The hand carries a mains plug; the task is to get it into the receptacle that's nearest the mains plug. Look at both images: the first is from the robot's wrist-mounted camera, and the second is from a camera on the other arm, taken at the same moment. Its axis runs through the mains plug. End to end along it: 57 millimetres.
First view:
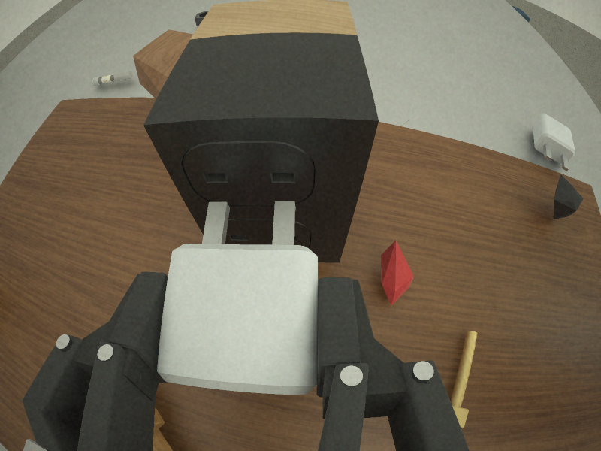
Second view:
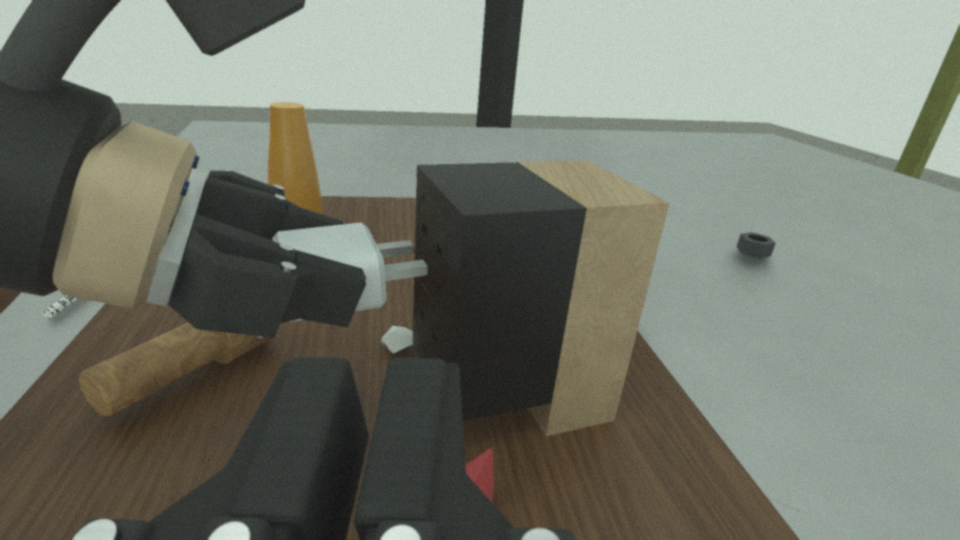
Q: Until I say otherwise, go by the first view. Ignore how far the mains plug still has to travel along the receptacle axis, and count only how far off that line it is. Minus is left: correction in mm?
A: -2.1 mm

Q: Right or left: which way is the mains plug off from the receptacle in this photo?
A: It's off to the right.

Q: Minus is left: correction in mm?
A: -2.1 mm

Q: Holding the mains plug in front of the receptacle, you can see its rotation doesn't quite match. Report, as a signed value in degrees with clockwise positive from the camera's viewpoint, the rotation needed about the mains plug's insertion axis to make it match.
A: +2 degrees

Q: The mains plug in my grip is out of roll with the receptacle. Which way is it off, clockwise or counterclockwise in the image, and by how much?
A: Counterclockwise, by 2°.

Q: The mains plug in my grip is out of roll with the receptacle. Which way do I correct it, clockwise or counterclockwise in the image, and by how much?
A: Clockwise, by 2°.

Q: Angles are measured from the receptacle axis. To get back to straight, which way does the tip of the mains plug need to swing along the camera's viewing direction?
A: Away from the camera

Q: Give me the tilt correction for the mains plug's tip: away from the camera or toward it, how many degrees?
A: Away from the camera, 3°

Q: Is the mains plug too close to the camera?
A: No.
